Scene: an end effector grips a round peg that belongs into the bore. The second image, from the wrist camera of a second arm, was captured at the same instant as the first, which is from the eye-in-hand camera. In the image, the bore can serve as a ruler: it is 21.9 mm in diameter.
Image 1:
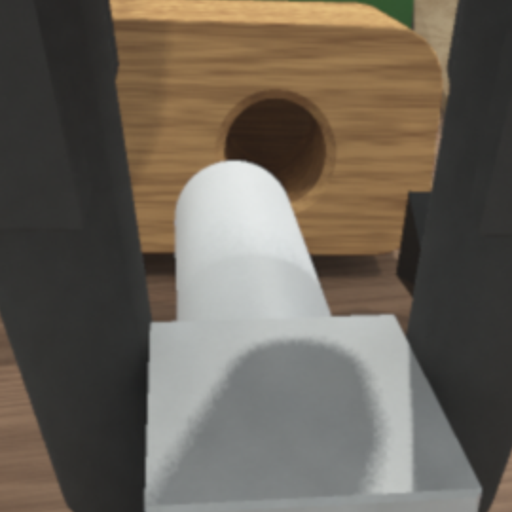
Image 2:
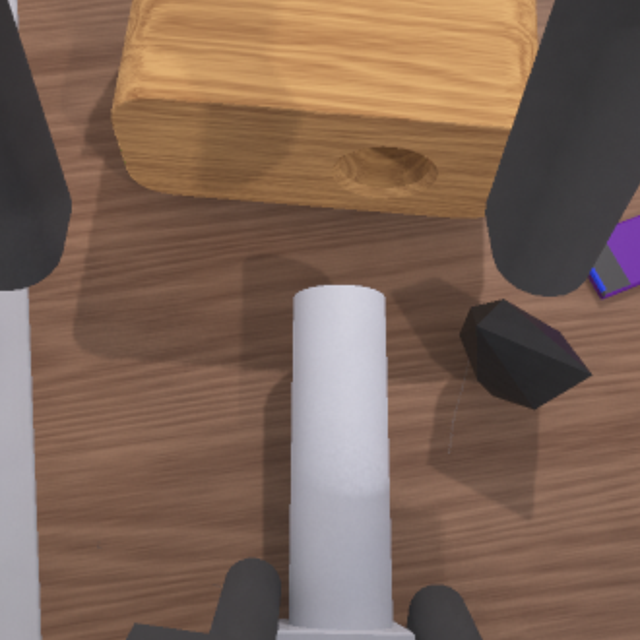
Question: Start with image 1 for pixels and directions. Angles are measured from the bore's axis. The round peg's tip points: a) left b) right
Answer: a

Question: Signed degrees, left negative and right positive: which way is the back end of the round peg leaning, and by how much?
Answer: +3°

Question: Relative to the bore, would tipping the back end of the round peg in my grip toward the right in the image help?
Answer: No

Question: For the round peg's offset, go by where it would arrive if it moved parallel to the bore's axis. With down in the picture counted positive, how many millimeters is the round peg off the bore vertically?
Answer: 5 mm

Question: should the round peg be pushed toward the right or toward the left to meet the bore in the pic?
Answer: toward the right

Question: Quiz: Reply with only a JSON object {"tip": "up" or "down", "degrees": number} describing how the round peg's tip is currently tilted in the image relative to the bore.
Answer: {"tip": "up", "degrees": 3}
